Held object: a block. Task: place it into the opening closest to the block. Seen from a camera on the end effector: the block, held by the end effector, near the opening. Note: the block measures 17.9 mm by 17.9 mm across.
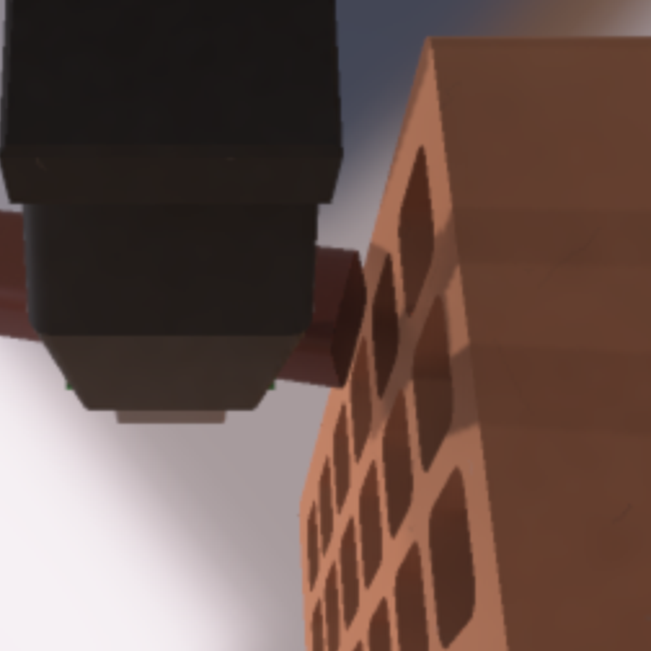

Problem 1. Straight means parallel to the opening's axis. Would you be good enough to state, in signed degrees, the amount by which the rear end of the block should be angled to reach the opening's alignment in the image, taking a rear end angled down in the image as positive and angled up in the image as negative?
+8°
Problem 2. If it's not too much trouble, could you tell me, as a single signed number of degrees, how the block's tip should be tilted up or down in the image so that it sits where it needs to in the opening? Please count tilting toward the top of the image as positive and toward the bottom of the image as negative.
+8°
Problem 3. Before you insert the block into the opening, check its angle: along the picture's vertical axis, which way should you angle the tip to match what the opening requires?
Up
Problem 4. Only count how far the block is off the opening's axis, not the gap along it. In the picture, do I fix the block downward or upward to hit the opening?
Fix it downward in the picture.
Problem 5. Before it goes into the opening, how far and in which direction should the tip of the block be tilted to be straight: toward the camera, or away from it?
21° away from the camera
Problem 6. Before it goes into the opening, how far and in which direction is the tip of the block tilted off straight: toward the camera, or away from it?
21° toward the camera
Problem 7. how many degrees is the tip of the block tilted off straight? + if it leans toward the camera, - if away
+21°
